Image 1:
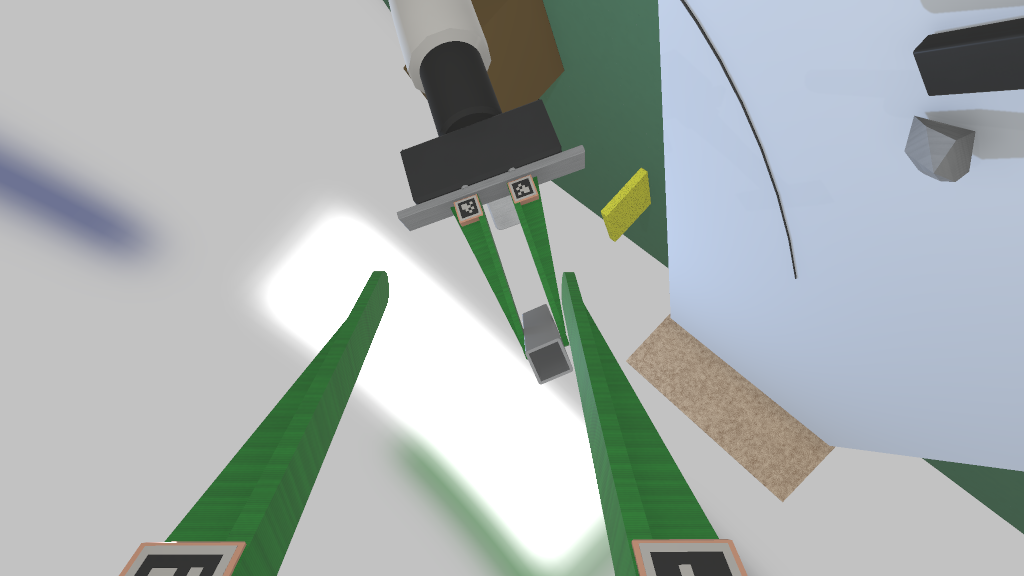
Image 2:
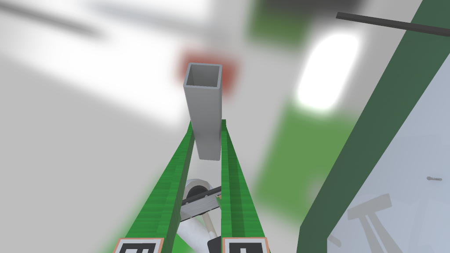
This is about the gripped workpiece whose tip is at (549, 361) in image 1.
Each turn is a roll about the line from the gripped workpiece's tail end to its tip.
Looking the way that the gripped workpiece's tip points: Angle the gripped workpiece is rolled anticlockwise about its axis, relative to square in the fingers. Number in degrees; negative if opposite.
-4

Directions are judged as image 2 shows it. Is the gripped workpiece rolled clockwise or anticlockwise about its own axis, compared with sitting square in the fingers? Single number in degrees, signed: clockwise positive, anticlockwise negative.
4
